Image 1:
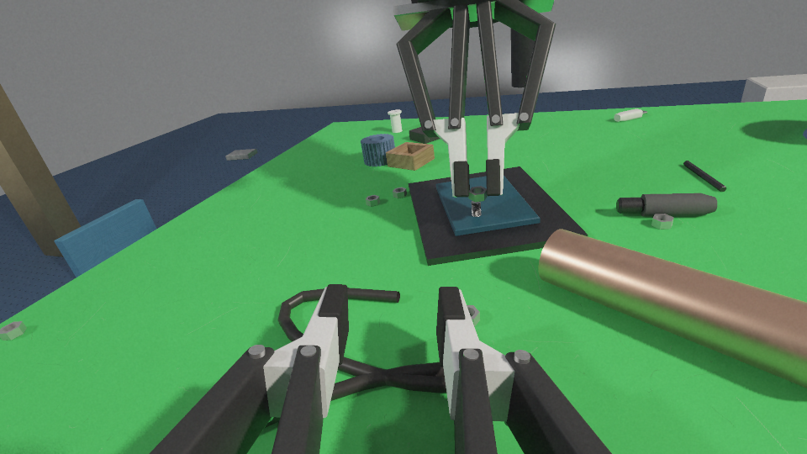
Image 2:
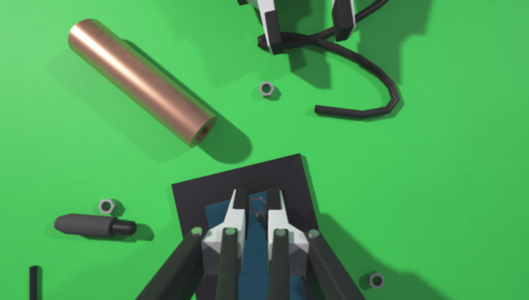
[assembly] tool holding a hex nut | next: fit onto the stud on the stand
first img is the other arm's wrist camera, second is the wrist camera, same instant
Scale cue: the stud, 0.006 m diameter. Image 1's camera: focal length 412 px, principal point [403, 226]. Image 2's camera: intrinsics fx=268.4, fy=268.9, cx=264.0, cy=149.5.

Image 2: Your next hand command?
Tilt the hex nut's rear end 6° toward the bottom of the picture, pivoting on its leading end. Shift the hex nut 1.7 mm to the right and 9.5 mm toward the bottom of the picture. Then slide it straight on.
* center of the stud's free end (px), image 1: [475, 201]
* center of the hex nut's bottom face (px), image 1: [478, 197]
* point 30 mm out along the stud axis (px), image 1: [473, 155]
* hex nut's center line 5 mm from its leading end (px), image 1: [477, 190]
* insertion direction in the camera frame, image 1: [0.13, 0.87, 0.47]
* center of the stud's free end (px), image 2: [260, 219]
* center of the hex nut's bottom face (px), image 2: [257, 205]
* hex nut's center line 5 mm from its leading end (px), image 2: [257, 205]
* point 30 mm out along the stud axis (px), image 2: [260, 229]
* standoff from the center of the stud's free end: 6.9 mm
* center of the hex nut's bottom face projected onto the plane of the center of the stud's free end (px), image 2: [257, 203]
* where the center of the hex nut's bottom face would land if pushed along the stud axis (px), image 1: [478, 208]
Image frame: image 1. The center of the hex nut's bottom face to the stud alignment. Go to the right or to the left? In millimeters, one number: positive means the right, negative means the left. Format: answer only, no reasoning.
-1.5
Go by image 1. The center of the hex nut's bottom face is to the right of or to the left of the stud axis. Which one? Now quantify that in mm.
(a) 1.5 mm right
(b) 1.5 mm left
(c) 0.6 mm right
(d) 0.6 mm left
a
